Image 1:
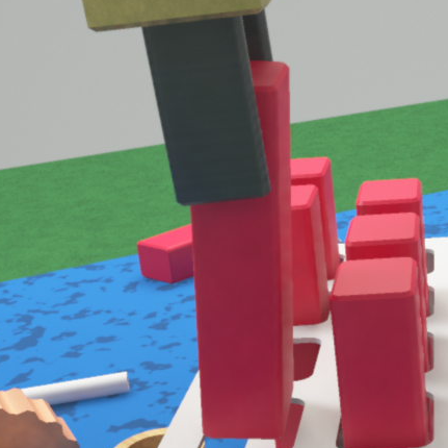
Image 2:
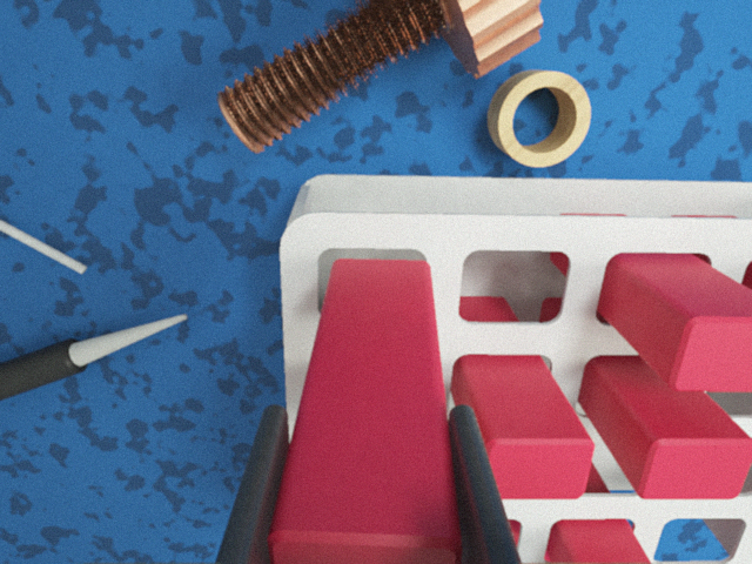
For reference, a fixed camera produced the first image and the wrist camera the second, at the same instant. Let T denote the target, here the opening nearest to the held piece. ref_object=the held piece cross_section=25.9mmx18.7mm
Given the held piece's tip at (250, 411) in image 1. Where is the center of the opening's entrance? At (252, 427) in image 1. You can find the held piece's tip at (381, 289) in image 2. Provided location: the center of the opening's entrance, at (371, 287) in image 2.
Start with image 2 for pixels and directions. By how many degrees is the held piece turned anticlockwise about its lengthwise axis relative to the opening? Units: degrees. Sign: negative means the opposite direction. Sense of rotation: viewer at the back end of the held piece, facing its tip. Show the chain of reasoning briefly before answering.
Across its tip, its midline runs from (336, 288) to (425, 290)
Matched to the opening, that would run from (336, 287) to (425, 291)
So it's rolled about 1° anticlockwise
Final answer: 1
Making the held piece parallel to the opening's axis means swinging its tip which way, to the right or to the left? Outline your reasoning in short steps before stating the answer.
Tip at (381, 289)
50 mm back along its center line: (373, 420)
If it were straight, that would be at (394, 399)
The difference has a component of 23.3 px to the left
At about 5.4 px/mm, that's 23.3 / 5.4 = 4.3 mm
Its back end leans asin(4.3 / 50) = 5° that way, so its tip points to the right
Final answer: Left
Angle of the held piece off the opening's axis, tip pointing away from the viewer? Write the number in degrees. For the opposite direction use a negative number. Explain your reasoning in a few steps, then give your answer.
Tip at (381, 289)
50 mm back along its center line: (373, 420)
If it were straight, that would be at (394, 399)
The difference has a component of 20.7 px away from the viewer
At about 4.46 px/mm, that's 20.7 / 4.46 = 4.6 mm
Its back end leans asin(4.6 / 50) = 5° that way, so its tip points toward the viewer
Final answer: -5
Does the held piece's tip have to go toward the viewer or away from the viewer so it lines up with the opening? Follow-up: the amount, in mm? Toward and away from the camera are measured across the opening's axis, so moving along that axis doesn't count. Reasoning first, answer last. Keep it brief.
Image 2: tip at (381, 289), opening at (371, 287)
Image 1: tip at (250, 411), opening at (252, 427)
Let g be the gap along the axis, d the offset away from image 2's camera, and s the offset to the right in image 2
s ≈ 2.4 mm
In image 2 it looks 0.7 mm out along the axis: 0.4 g + 0.92 d - 0.02 s = 0.7
In image 1 it looks 3.7 mm out along the axis: 0.9 g - 0.05 d + 0.44 s = 3.7
Solving: g = 2.9 mm, d = -0.5 mm
Final answer: 0.5 mm away
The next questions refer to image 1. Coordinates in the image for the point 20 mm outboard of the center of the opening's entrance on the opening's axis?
(242, 349)
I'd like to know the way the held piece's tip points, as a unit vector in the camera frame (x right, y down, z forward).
[-0.04, 0.93, 0.37]
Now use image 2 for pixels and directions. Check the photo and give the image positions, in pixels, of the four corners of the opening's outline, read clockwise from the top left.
(316, 247), (428, 248), (423, 324), (317, 323)
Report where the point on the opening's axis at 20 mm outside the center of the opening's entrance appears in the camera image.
(374, 320)
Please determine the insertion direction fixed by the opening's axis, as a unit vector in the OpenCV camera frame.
[-0.03, -0.39, 0.92]
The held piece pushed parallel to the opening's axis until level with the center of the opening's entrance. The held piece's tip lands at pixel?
(380, 284)
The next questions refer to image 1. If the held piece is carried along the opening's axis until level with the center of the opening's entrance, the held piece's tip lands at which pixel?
(251, 422)
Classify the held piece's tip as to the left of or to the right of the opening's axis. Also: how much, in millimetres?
0.1 mm left
